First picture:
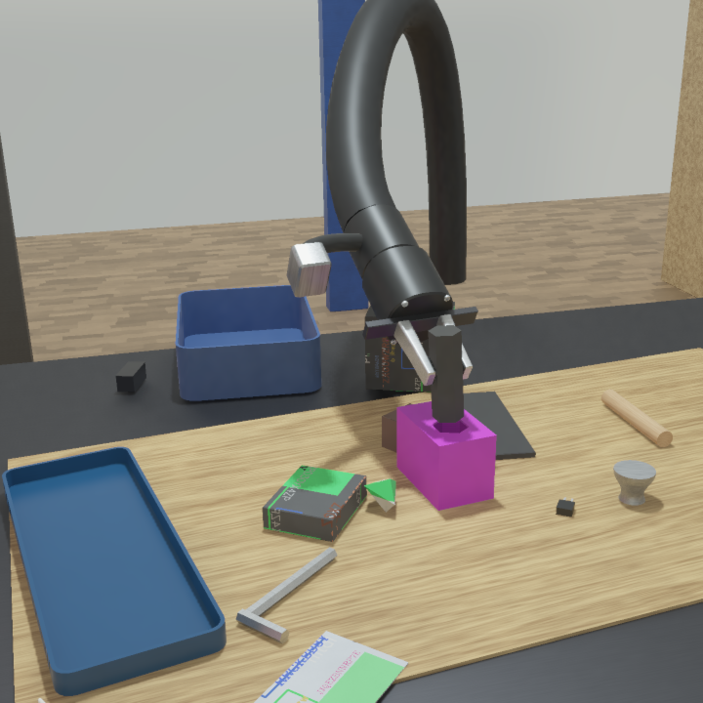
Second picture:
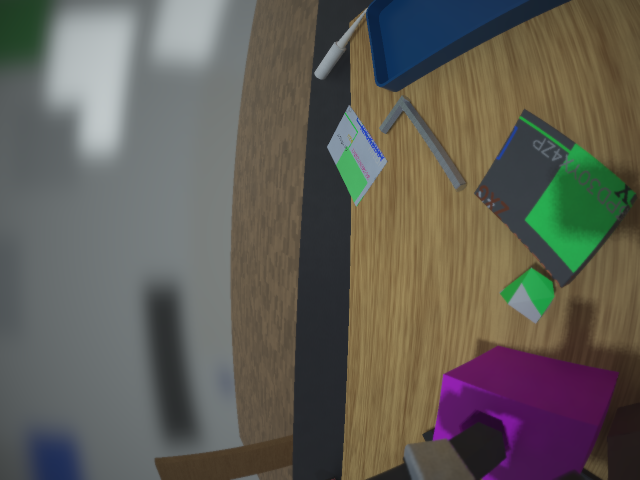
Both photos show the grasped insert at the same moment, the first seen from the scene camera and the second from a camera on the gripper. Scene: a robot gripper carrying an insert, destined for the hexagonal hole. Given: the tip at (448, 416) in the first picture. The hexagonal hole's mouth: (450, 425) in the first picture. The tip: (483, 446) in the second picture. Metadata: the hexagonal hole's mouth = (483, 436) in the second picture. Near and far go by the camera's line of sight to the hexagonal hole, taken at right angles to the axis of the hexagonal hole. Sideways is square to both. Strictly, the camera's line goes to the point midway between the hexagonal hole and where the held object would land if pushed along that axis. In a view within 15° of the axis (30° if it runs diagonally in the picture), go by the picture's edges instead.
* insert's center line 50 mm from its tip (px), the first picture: (445, 353)
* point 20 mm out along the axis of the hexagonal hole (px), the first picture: (451, 400)
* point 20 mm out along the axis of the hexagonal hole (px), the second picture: (454, 458)
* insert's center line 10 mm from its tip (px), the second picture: (469, 457)
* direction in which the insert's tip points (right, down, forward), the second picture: [0.88, 0.07, 0.48]
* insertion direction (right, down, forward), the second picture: [0.87, 0.00, 0.49]
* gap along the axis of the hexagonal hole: 5.6 mm
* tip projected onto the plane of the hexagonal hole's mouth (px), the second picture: (490, 440)
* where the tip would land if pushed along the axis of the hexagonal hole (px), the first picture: (448, 423)
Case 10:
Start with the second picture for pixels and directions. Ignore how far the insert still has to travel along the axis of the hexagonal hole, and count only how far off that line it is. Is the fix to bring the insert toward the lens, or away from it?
Away from the lens, 2.0 mm.
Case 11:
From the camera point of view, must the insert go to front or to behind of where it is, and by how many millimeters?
To behind, 2.0 mm
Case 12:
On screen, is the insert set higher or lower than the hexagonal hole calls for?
lower
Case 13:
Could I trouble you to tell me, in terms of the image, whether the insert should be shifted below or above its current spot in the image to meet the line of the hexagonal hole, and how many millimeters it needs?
Above, 3.8 mm
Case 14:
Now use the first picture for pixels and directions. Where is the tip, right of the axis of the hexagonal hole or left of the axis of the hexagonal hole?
left
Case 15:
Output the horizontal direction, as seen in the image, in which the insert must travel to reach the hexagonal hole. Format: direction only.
right
